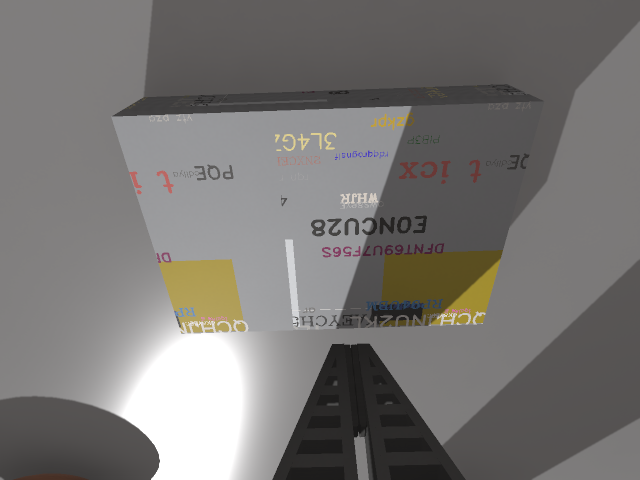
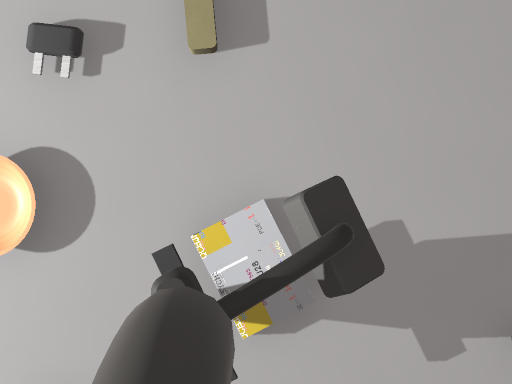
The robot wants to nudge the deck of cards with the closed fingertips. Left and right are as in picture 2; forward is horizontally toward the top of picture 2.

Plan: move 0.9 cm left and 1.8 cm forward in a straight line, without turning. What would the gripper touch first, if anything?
Nothing
